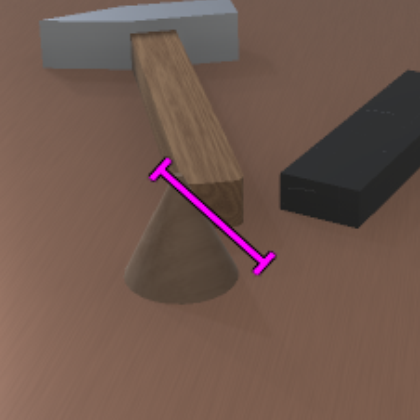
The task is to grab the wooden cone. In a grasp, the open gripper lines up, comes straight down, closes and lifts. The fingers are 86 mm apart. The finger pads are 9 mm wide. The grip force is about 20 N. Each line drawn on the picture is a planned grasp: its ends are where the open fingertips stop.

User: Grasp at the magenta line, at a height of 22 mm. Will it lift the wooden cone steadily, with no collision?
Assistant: No
